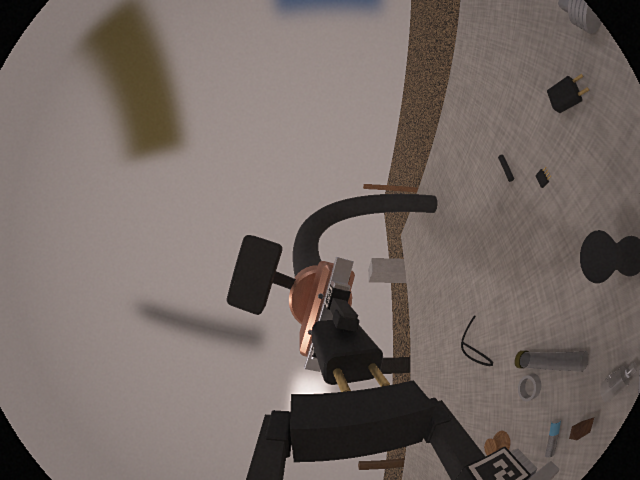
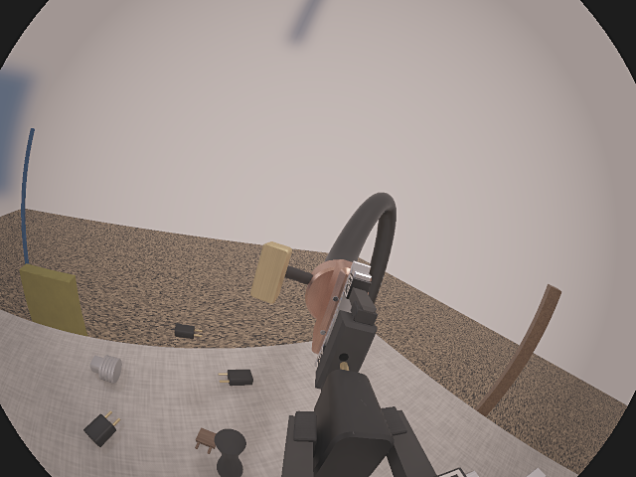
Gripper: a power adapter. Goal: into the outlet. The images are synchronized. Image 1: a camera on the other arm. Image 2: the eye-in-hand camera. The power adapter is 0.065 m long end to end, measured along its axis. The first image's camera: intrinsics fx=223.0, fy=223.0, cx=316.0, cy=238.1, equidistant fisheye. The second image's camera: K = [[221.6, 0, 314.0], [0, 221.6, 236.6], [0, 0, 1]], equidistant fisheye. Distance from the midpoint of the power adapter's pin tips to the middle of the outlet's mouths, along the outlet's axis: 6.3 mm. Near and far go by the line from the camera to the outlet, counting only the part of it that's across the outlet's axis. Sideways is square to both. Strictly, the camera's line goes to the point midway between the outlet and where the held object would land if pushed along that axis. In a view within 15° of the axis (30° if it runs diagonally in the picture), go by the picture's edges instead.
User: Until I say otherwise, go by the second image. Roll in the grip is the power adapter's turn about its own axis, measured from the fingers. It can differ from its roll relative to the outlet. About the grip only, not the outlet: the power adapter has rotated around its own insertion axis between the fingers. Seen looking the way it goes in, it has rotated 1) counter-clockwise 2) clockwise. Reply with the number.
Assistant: 2
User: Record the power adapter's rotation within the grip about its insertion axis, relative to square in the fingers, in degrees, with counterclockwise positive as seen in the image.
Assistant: -14.8°
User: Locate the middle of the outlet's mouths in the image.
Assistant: (338, 370)
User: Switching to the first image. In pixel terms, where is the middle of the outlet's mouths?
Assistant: (366, 399)
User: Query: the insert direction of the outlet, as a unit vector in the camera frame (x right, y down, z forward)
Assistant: [0.08, 0.00, -1.00]
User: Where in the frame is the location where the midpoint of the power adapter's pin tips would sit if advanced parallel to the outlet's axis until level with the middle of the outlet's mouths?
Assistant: (371, 398)
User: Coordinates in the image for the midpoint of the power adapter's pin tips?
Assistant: (367, 390)
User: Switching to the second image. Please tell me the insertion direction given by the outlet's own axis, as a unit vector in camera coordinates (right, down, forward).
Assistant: [0.02, 0.02, 1.00]
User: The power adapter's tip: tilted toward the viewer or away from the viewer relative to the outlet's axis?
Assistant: Away
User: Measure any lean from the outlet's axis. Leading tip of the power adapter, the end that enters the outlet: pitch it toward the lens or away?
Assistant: Toward the lens
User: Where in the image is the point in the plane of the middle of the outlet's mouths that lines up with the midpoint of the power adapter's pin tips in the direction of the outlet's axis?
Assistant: (337, 372)
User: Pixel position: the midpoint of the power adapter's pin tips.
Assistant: (338, 378)
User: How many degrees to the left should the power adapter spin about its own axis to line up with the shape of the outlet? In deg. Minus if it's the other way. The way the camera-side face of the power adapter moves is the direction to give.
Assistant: -0.7
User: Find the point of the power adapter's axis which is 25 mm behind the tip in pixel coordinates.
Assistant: (341, 402)
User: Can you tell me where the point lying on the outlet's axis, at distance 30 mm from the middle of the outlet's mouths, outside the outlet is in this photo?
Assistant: (343, 401)
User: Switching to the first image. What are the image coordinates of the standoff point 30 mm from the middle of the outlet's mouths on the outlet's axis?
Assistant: (351, 364)
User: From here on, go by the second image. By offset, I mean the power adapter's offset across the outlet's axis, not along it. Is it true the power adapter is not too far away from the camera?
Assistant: No
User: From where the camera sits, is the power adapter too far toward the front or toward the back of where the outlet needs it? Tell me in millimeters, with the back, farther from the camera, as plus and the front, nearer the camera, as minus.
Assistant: +2 mm
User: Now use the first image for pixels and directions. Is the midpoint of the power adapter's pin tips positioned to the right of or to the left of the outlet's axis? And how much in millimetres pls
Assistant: 2 mm right
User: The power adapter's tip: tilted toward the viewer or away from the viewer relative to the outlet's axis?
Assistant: Away
